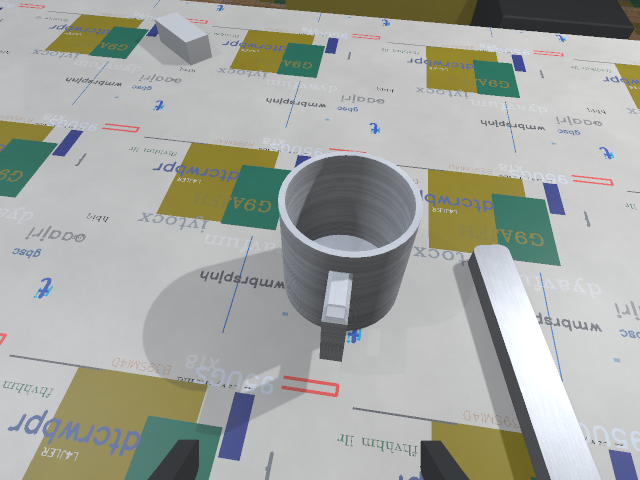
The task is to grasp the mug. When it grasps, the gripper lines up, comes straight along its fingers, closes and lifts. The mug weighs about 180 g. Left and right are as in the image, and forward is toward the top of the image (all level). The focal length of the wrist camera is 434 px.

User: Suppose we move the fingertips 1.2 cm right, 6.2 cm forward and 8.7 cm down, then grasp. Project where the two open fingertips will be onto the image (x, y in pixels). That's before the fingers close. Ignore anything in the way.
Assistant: [274, 364] and [393, 364]

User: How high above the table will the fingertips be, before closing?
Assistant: 2.0 cm

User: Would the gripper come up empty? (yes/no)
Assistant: yes

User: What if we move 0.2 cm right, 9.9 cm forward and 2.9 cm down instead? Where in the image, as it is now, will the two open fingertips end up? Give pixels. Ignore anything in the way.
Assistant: [251, 240] and [383, 241]

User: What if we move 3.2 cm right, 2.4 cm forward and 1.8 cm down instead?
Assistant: [311, 390] and [489, 391]

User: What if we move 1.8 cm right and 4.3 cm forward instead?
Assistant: [272, 317] and [454, 319]
